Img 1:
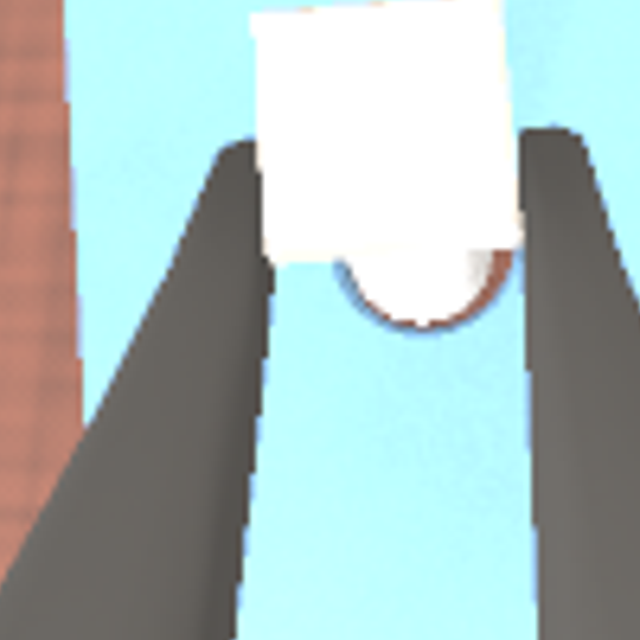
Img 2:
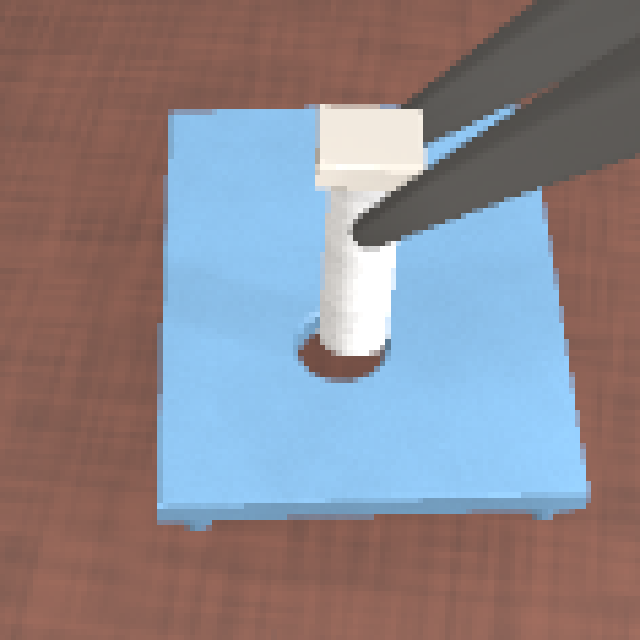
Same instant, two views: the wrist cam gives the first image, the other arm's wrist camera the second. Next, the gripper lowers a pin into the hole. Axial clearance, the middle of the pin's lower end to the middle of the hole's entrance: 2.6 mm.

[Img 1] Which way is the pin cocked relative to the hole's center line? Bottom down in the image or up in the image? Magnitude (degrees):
Up, 3°
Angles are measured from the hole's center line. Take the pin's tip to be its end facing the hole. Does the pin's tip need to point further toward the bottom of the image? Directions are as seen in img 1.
Yes
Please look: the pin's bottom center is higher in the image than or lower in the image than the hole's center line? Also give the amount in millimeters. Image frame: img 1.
Lower, 1.9 mm
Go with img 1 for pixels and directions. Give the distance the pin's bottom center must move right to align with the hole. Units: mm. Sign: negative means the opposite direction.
-0.2
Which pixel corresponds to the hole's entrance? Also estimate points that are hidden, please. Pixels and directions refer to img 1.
(425, 238)
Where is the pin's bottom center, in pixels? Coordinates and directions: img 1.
(421, 252)
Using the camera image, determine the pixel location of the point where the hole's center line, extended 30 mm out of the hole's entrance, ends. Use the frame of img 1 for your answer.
(332, 127)
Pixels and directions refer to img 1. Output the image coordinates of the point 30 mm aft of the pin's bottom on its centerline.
(394, 155)
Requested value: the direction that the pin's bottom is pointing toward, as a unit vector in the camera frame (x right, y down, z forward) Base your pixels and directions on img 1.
[0.17, 0.30, 0.94]
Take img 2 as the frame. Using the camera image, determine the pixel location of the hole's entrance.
(341, 343)
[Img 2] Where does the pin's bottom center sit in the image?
(352, 332)
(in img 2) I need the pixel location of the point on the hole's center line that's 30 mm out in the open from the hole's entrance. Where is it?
(343, 217)
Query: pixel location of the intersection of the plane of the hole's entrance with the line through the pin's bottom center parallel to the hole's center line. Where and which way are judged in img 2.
(352, 342)
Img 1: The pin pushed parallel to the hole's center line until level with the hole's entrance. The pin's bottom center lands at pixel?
(428, 260)
